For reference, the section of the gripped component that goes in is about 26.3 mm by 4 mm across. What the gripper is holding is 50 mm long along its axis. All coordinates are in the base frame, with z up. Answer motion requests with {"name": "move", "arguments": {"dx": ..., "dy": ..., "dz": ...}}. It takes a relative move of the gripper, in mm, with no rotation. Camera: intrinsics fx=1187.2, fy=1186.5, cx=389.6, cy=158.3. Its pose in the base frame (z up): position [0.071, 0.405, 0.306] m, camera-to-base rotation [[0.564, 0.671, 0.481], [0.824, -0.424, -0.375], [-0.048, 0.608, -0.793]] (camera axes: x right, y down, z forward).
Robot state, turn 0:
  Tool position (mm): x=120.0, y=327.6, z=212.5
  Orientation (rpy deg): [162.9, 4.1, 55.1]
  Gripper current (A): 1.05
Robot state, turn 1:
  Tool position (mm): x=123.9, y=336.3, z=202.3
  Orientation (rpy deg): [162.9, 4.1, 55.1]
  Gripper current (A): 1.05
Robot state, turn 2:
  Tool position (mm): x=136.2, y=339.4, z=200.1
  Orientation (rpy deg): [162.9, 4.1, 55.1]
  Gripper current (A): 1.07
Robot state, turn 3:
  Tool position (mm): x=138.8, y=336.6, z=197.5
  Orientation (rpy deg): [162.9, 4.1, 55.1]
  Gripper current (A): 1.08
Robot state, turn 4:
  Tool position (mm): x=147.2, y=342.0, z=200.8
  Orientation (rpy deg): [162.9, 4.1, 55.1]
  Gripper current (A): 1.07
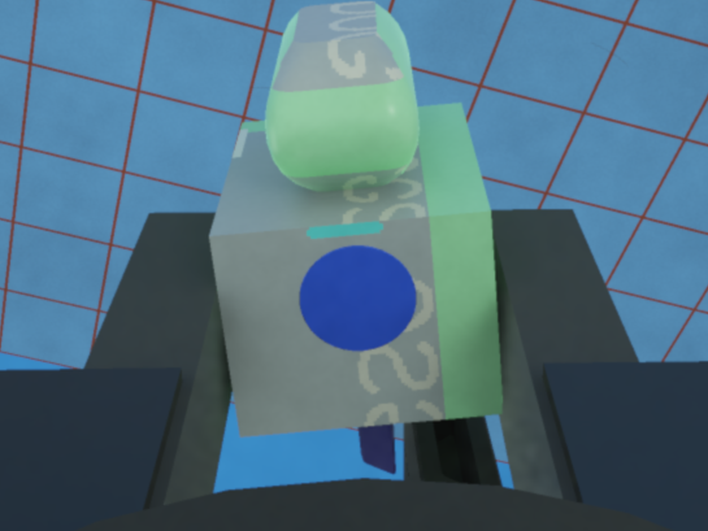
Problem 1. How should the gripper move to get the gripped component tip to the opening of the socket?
{"name": "move", "arguments": {"dx": 6.7, "dy": 6.4, "dz": -0.4}}
